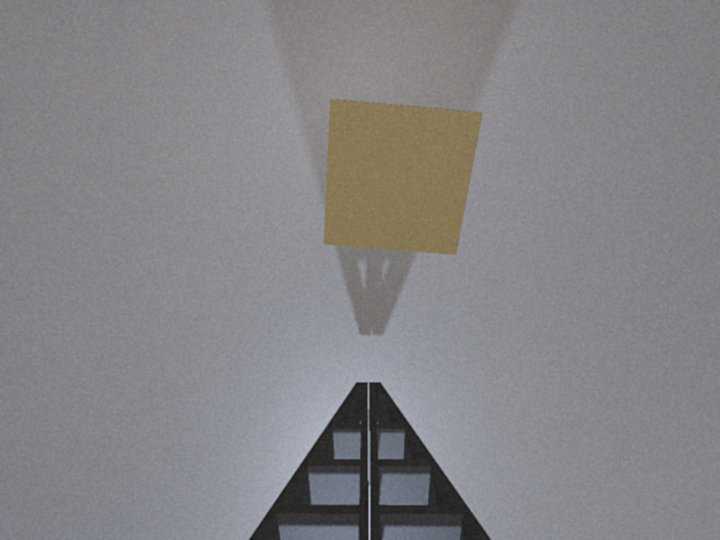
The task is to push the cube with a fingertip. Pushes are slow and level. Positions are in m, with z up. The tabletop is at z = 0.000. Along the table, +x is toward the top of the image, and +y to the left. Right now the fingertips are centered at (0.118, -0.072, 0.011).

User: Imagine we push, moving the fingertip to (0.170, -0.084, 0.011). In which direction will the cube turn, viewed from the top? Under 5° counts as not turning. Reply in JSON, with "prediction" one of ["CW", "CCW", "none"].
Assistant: {"prediction": "CCW"}

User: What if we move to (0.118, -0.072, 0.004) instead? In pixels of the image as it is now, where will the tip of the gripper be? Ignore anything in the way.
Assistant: (368, 379)

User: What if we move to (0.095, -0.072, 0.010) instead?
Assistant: (367, 463)
